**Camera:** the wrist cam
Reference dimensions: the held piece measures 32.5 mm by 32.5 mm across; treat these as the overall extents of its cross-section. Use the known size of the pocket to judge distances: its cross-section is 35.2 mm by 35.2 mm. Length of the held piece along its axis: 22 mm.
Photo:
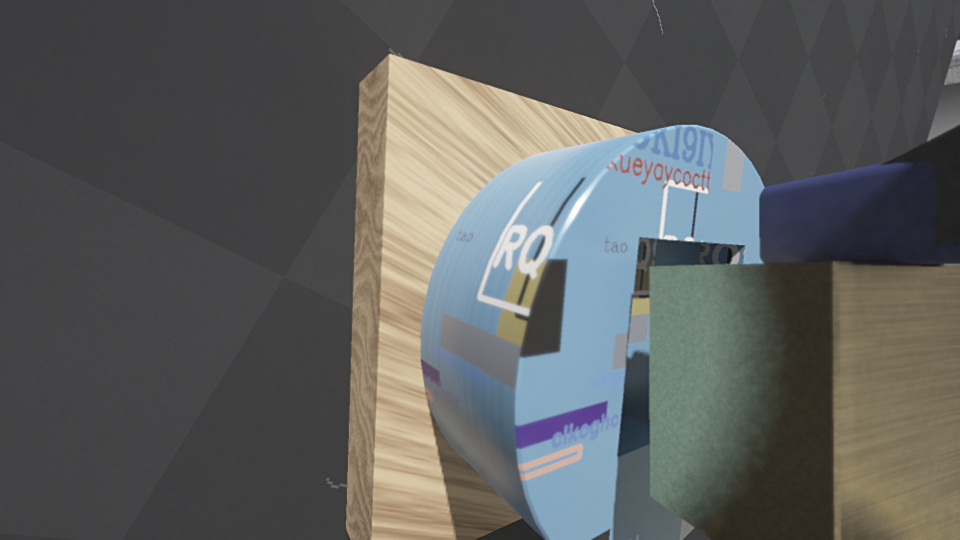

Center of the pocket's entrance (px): (688, 339)
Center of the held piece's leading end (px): (729, 371)
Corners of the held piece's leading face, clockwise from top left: (647, 266), (796, 268), (797, 458), (648, 495)
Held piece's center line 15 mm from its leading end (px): (846, 399)
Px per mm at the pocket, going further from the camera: 2.9
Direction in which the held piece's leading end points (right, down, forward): [-0.35, 0.01, 0.94]
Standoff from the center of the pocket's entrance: 8.7 mm
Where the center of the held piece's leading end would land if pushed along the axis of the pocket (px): (675, 354)
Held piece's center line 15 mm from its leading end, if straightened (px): (858, 409)
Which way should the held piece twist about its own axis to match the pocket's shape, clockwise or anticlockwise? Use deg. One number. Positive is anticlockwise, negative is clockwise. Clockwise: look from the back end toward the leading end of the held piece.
-0.2
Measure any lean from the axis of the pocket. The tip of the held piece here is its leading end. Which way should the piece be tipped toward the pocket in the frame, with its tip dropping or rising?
rising
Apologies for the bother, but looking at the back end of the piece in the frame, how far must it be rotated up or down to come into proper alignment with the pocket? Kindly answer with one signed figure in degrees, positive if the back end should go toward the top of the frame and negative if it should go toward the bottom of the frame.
-3.4°
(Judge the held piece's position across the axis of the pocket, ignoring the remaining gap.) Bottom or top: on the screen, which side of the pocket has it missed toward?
bottom
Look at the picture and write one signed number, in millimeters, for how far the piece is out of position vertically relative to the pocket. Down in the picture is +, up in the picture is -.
+3.3 mm
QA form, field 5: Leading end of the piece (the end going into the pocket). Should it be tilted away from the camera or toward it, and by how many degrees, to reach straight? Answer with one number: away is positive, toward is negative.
-14.5°
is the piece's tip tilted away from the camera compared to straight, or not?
yes
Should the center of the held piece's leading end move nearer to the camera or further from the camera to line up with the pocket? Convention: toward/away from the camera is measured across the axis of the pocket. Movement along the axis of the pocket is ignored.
Further
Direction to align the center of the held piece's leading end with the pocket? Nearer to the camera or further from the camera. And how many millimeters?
2.9 mm further
